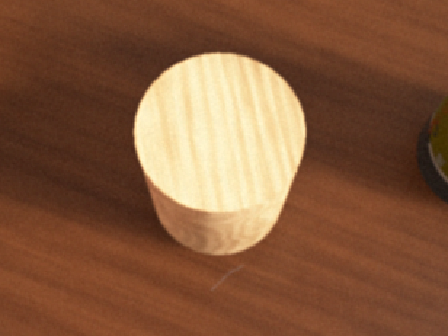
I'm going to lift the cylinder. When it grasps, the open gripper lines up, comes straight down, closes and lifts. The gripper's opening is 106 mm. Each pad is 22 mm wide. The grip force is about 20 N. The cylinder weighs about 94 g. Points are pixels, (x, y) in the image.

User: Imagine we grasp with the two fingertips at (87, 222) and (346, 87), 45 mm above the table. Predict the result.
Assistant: It's held firmly, and lifts cleanly.
